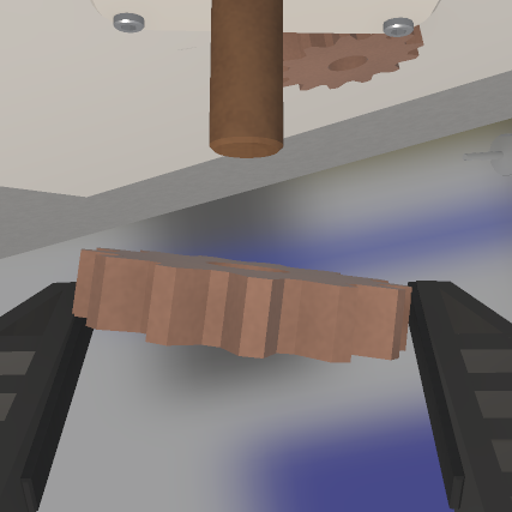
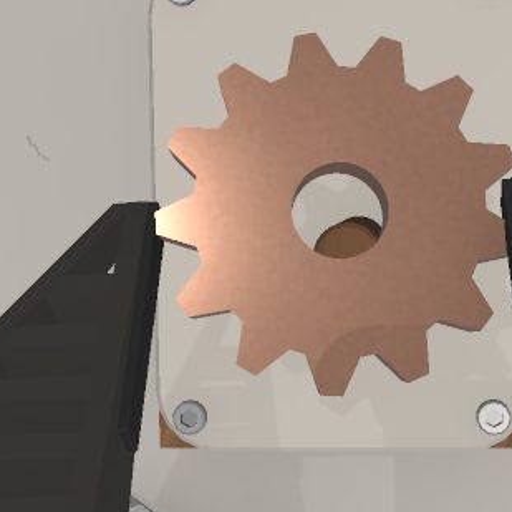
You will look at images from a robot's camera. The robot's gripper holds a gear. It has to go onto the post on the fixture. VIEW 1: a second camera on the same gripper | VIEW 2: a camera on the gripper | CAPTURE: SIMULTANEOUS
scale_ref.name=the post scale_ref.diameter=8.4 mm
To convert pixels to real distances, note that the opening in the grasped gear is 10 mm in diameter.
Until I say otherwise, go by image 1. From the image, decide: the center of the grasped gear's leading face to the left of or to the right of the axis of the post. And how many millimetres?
0 mm
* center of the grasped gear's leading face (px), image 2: (336, 218)
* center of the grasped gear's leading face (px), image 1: (248, 267)
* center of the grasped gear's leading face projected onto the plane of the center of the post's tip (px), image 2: (343, 215)
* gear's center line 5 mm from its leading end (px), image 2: (339, 212)
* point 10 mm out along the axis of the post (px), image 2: (342, 263)
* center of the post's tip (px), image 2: (347, 257)

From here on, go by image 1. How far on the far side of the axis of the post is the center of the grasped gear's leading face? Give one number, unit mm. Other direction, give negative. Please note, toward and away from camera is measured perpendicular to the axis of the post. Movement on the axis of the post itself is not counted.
5
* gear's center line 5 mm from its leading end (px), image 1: (242, 310)
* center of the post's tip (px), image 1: (246, 150)
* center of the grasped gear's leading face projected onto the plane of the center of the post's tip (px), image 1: (248, 160)
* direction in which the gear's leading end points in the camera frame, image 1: [0.12, -0.99, 0.09]

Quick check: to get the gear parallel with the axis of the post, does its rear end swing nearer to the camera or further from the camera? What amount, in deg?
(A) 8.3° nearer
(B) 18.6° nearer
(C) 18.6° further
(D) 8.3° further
A
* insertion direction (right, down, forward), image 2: [0.07, -0.03, 1.00]
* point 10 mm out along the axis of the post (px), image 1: (245, 238)

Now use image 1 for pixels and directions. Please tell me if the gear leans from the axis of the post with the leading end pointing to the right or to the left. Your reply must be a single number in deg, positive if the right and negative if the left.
6.6

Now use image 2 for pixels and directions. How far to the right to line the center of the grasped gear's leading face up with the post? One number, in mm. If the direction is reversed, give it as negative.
0
